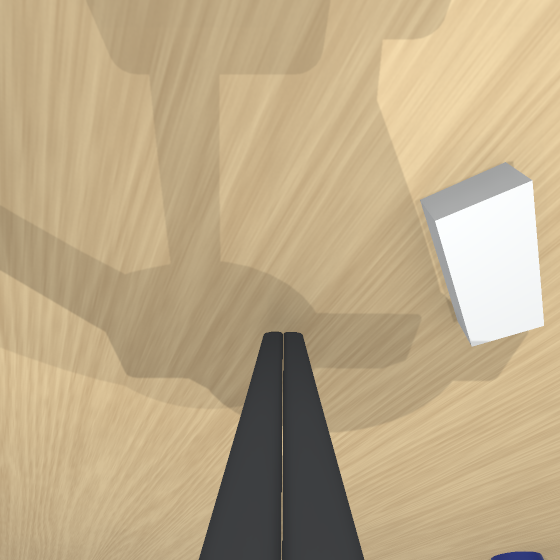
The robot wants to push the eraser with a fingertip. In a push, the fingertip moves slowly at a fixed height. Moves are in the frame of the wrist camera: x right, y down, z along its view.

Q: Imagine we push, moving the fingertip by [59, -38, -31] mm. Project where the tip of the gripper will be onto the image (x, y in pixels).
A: [501, 220]

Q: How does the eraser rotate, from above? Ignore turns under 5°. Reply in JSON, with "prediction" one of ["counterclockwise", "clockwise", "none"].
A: {"prediction": "clockwise"}

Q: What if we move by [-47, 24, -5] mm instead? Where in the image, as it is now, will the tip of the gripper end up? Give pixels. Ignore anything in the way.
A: [148, 411]
